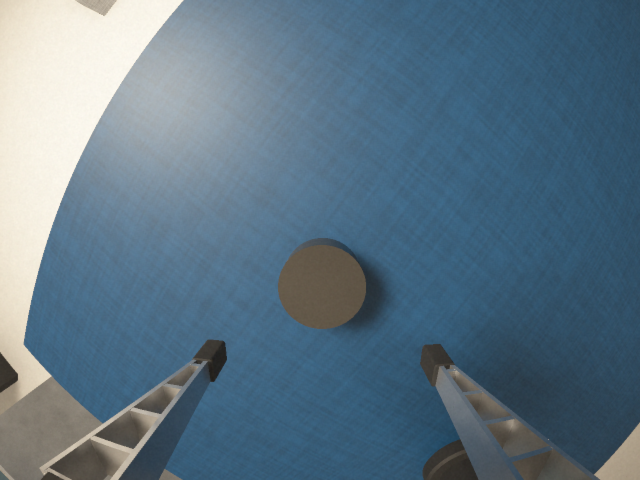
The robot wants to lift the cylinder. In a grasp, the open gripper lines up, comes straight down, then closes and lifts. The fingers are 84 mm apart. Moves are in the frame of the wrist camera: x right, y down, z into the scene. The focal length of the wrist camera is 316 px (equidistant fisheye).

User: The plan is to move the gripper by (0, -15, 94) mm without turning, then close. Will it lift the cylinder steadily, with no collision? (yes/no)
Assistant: yes

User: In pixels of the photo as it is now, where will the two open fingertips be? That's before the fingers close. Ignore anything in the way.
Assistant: (263, 286) and (381, 289)
